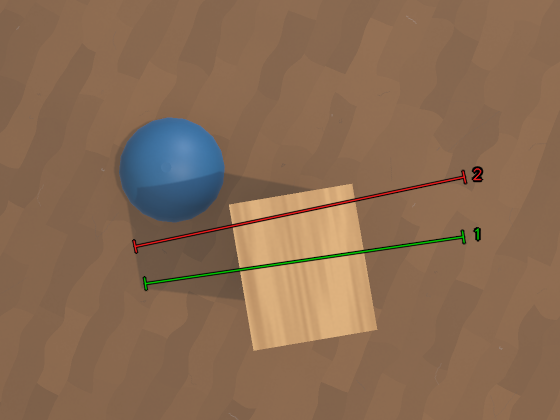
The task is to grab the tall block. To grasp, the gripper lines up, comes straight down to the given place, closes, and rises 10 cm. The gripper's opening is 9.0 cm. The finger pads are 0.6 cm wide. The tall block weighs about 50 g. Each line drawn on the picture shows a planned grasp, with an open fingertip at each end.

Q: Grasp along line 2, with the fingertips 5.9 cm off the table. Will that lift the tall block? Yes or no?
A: Yes
